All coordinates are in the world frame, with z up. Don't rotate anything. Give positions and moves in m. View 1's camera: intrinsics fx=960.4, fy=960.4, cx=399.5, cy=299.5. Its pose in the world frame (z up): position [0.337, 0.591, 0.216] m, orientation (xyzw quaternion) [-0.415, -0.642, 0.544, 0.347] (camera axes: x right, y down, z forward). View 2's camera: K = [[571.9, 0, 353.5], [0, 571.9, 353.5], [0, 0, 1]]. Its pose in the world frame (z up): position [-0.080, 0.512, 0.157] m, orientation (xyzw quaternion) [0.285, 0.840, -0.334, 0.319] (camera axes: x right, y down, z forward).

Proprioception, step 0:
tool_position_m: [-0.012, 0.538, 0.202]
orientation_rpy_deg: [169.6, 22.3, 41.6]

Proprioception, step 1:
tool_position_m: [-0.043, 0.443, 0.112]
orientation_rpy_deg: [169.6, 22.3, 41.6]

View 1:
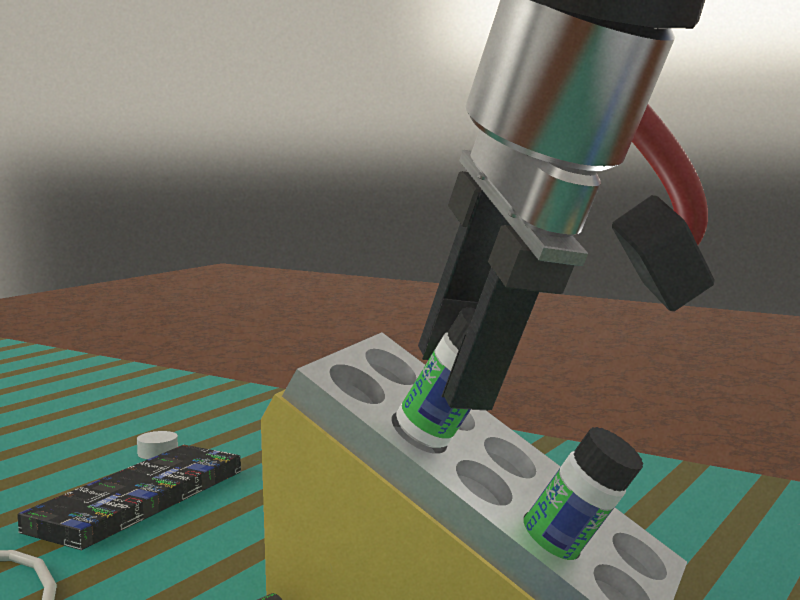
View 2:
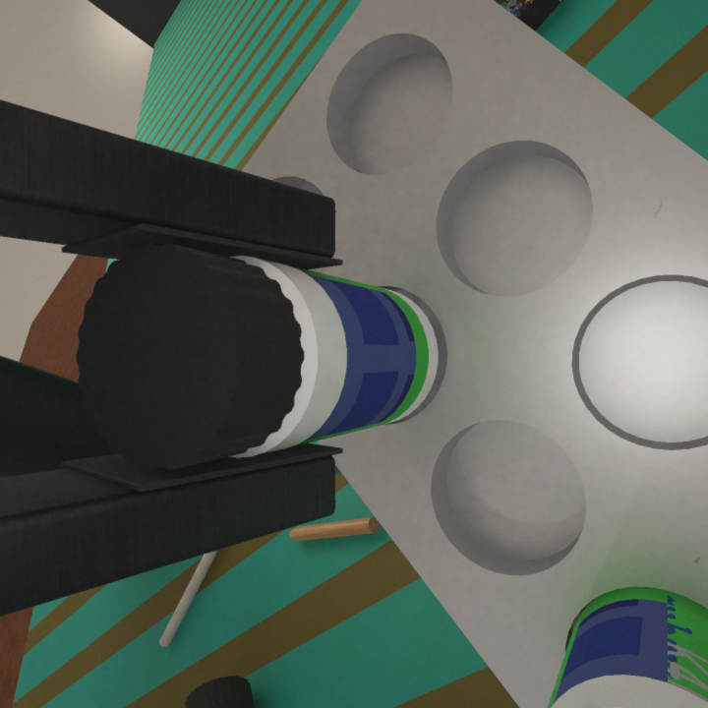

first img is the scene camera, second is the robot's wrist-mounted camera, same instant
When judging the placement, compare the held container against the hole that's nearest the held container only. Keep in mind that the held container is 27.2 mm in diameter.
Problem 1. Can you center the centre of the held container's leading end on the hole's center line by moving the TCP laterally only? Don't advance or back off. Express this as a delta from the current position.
[0.000, 0.000, 0.000]

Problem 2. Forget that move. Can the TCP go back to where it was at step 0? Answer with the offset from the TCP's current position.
[0.031, 0.095, 0.090]
